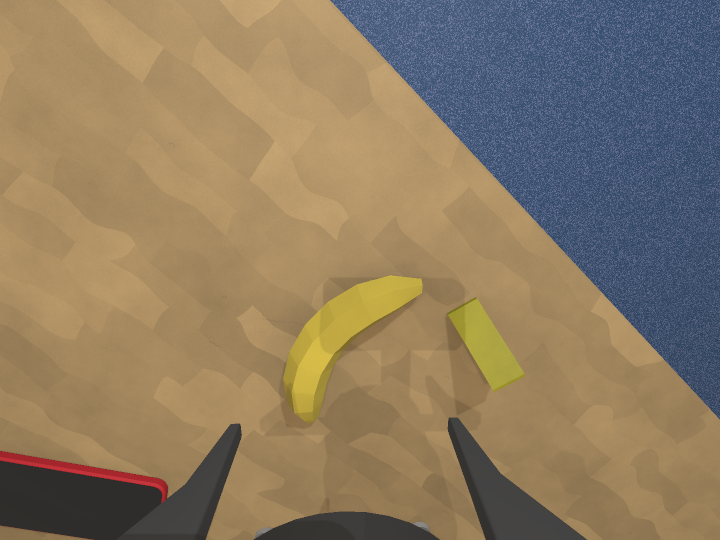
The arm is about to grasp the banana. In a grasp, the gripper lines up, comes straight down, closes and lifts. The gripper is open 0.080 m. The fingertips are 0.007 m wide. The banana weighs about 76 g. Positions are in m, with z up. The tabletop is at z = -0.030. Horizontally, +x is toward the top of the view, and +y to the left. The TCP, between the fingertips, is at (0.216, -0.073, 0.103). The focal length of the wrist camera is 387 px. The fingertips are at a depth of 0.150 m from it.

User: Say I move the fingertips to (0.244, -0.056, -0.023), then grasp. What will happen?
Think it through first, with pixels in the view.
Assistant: Open fingertips: (260, 262) and (379, 260)
Their height above the table: 0.007 m
Way in: clear.
Between the pads: nothing. They close 0.007 m to the side of it.
Answer: The fingers miss it, and close on air.

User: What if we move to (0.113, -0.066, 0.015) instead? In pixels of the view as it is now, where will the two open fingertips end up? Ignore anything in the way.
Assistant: (279, 462) and (396, 458)

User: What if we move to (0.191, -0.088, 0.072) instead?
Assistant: (295, 425) and (460, 420)

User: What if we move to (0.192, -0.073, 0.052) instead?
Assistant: (270, 398) and (420, 394)

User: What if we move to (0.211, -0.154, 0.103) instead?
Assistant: (450, 434) and (648, 429)
